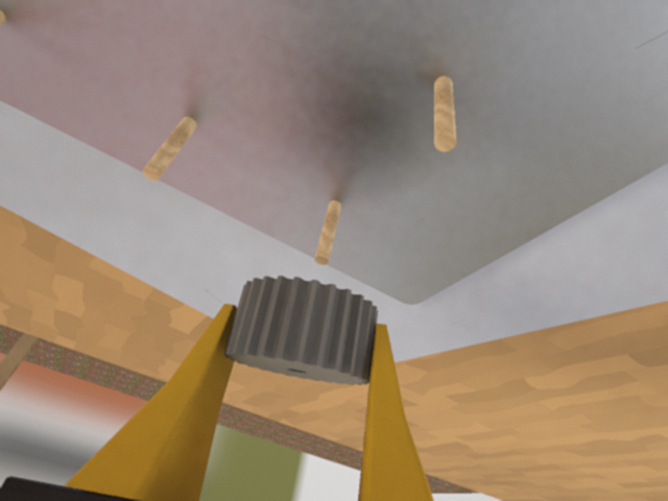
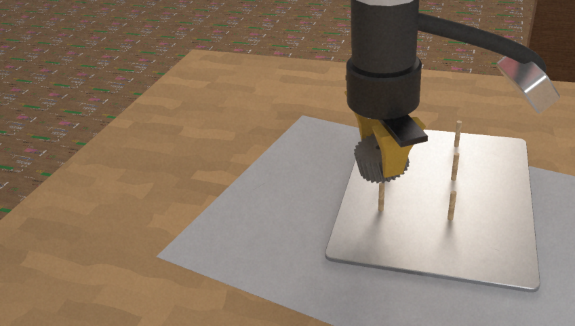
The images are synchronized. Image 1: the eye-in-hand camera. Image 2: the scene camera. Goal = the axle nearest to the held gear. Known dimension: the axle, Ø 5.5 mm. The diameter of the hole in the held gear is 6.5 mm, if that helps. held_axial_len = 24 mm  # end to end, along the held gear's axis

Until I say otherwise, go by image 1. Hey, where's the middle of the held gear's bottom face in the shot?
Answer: (310, 301)
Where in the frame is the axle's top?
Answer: (321, 260)
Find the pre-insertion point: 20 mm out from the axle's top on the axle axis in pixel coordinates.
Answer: (310, 304)
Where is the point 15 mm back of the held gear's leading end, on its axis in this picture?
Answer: (302, 344)
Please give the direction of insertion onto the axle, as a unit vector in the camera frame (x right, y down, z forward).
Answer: [0.17, -0.76, 0.63]
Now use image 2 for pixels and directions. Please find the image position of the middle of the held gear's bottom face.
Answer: (384, 166)
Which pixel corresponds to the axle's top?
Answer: (382, 183)
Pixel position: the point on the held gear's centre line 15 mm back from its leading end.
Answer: (381, 154)
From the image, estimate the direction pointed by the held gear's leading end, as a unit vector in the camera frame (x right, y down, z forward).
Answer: [0.30, 0.76, 0.58]
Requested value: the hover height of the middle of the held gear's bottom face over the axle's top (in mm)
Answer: 19.9
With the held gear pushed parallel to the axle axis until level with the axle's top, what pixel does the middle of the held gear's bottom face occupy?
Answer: (383, 183)
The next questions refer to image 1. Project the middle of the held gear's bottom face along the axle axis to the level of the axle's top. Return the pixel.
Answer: (321, 258)
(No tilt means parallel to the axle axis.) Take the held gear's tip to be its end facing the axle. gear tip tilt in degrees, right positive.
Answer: -2
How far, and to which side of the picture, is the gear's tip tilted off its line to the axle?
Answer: 2° to the left
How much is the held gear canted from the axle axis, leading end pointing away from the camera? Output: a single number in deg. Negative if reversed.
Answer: -15
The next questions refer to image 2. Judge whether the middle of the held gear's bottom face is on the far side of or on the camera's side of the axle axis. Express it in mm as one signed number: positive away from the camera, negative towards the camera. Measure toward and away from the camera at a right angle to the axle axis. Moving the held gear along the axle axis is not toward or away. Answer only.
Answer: +0.6
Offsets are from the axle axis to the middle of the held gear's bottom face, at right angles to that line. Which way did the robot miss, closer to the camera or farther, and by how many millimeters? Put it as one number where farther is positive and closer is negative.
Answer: +0.6 mm
